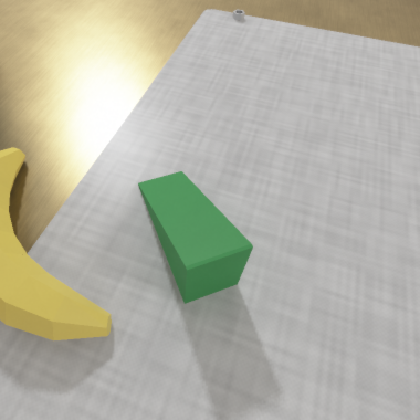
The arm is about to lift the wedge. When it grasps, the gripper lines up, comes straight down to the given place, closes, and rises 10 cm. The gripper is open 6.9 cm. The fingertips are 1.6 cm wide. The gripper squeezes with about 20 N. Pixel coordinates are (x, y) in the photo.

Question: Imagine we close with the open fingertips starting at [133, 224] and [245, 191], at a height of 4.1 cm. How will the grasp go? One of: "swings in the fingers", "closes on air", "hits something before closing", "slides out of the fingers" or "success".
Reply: closes on air
